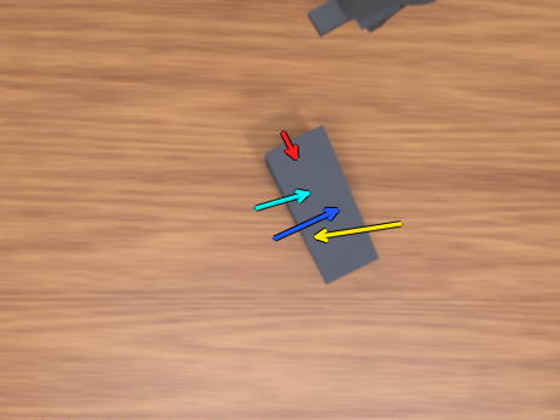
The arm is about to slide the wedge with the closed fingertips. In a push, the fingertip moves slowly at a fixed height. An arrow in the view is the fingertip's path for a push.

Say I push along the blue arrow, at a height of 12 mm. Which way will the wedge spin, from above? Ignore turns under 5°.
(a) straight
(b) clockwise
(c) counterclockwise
c
